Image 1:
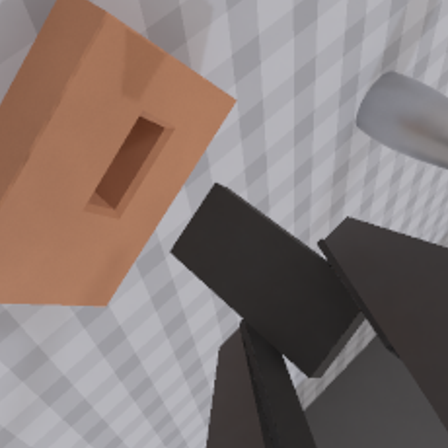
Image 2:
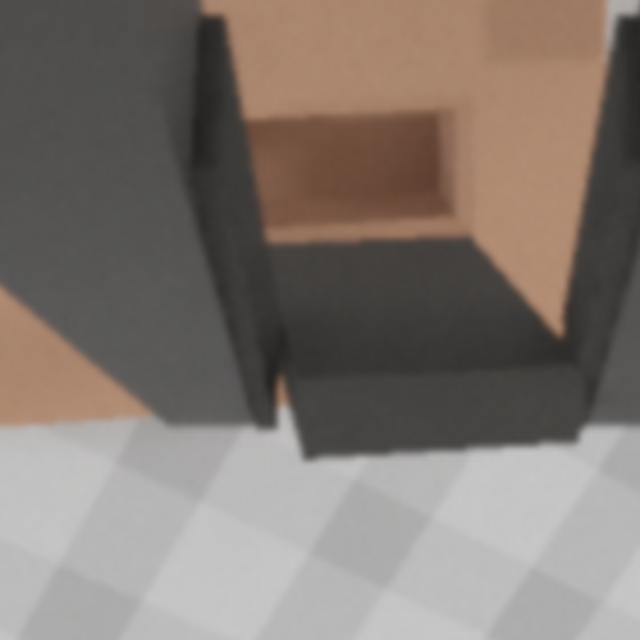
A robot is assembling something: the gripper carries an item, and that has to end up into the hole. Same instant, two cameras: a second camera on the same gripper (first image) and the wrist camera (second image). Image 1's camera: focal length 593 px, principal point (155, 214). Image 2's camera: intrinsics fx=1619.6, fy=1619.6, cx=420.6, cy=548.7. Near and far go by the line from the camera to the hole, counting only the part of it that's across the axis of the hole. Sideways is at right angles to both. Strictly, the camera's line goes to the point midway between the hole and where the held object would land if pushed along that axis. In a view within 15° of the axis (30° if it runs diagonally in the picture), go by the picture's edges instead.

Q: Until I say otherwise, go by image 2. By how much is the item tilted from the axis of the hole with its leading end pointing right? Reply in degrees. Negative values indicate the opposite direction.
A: -2
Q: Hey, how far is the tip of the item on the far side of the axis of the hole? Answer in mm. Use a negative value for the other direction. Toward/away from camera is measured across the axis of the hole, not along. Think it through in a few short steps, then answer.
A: Image 2: leading end at (365, 270), hole at (339, 173)
Image 1: leading end at (198, 219), hole at (130, 168)
Let g be the gap along the axis, d the offset away from image 2's camera, and s the offset to the right in image 2
s ≈ -1.7 mm
In image 2 it looks 10.2 mm out along the axis: 0.25 g + 0.97 d + 0.02 s = 10.2
In image 1 it looks 22.9 mm out along the axis: 0.8 g + 0.51 d - 0.33 s = 22.9
Solving: g = 25.4 mm, d = 4.0 mm
Answer: +4.0
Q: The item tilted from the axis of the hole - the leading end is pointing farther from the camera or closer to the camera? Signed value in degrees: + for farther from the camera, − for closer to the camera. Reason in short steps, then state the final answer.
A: If it were straight, the item would be seen about 18° from end-on
It's seen about 15° from end-on
Its back end leans 18 - 15 = 3° closer to the camera, so its leading end points farther from the camera
Answer: +3
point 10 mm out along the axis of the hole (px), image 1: (152, 186)
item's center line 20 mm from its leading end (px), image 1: (251, 262)
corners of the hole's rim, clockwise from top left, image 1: (143, 118), (169, 130), (118, 213), (90, 206)
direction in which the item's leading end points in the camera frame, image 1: [-0.61, -0.53, 0.59]
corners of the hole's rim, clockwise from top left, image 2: (213, 123), (458, 110), (459, 220), (222, 235)
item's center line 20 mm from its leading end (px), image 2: (391, 318)
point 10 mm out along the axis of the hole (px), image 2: (349, 194)
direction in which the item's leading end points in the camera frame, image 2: [-0.16, -0.38, 0.91]
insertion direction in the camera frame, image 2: [-0.15, -0.44, 0.89]
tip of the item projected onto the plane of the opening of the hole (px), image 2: (339, 209)
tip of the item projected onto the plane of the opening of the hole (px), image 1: (138, 171)
